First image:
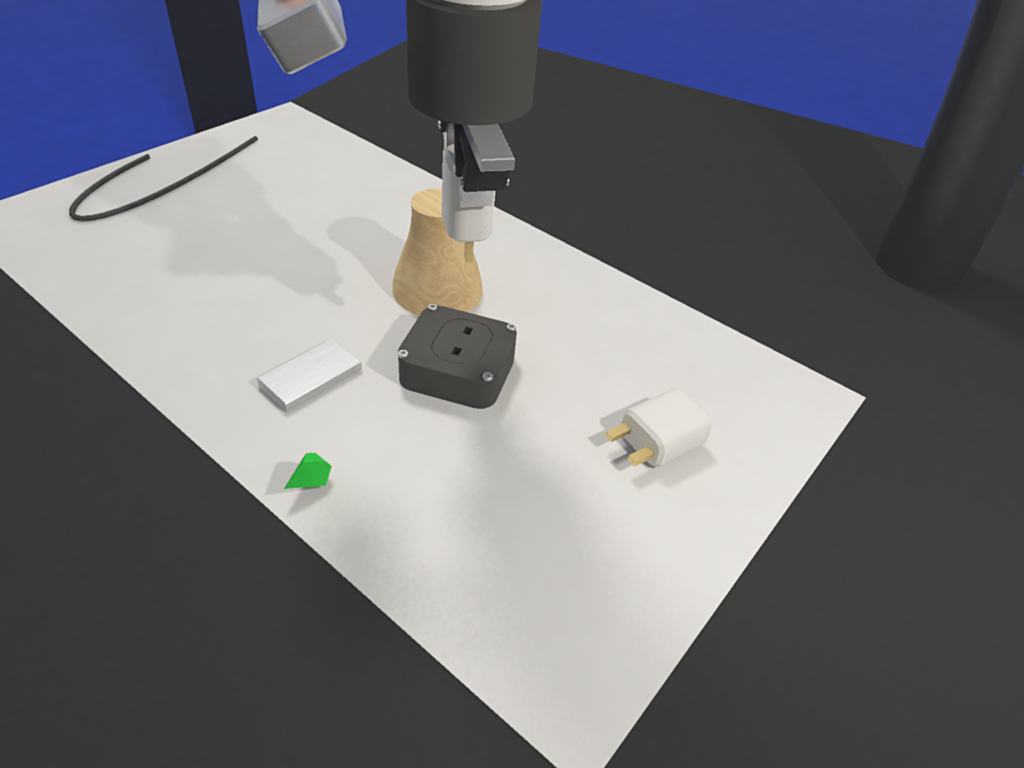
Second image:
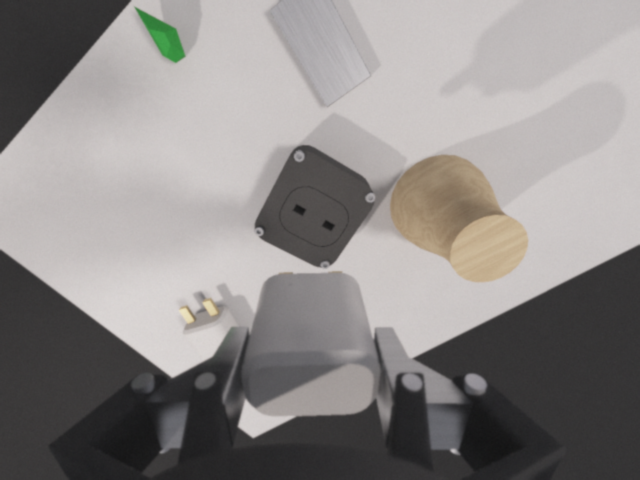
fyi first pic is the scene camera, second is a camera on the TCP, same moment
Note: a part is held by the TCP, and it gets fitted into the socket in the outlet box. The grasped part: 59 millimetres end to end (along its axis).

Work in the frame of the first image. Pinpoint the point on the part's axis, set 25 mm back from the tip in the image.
(466, 212)
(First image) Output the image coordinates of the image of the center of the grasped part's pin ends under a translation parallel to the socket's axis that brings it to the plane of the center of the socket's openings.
(461, 340)
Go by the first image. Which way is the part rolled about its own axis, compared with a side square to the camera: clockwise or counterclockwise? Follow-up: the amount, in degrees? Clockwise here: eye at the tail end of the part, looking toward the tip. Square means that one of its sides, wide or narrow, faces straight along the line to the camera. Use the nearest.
Counterclockwise, 12°
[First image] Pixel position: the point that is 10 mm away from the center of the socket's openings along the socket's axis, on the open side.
(462, 329)
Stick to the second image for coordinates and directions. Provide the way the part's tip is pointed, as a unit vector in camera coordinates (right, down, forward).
[-0.03, -0.45, 0.89]
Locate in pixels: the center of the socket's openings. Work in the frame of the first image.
(462, 340)
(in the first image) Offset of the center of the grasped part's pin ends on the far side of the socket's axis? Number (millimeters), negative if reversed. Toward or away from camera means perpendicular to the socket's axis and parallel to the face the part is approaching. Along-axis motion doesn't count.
0
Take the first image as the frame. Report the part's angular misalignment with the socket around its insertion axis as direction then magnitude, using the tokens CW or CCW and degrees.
CCW 30
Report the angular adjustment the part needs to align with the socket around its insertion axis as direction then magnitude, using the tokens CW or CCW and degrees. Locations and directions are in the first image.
CW 30
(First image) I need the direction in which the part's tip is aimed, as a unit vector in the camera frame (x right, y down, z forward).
[-0.09, 0.75, 0.65]
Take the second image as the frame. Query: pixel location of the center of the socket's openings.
(314, 217)
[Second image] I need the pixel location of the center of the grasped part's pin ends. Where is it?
(310, 274)
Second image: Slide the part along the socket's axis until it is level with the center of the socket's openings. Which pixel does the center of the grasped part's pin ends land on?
(314, 217)
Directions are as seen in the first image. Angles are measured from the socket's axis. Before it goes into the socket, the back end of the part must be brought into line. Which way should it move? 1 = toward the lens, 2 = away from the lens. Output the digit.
1
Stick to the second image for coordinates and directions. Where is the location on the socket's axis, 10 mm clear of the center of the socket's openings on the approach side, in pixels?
(313, 223)
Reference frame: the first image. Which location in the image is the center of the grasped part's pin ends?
(464, 250)
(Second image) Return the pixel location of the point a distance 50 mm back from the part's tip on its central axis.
(311, 365)
